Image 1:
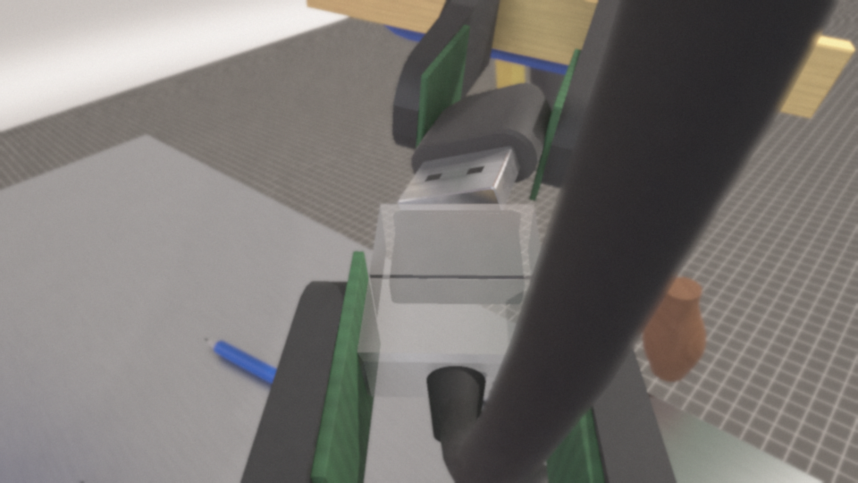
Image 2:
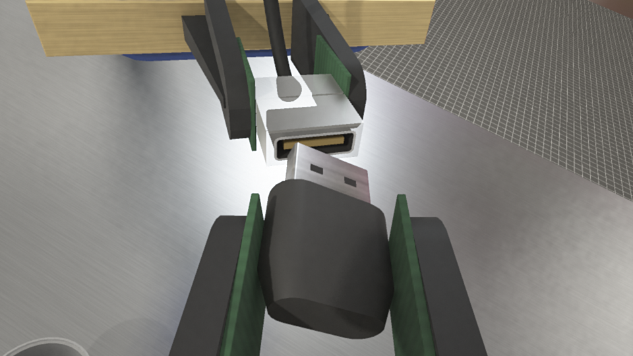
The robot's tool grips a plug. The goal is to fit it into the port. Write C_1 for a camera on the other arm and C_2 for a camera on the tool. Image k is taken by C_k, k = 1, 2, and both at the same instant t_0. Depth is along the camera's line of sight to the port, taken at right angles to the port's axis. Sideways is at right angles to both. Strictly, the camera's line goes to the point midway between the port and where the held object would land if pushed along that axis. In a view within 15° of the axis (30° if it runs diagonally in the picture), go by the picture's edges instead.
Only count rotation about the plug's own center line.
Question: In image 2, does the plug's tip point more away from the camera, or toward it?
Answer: away
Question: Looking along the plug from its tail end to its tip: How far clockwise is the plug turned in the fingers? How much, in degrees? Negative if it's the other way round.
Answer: 28
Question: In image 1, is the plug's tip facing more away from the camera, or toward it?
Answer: toward
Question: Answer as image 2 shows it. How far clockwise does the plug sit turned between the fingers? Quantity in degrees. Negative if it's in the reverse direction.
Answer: 28
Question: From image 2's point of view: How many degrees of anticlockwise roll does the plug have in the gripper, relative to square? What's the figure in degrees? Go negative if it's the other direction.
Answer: -28
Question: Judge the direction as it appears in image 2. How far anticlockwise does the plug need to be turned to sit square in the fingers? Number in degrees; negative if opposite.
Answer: 28
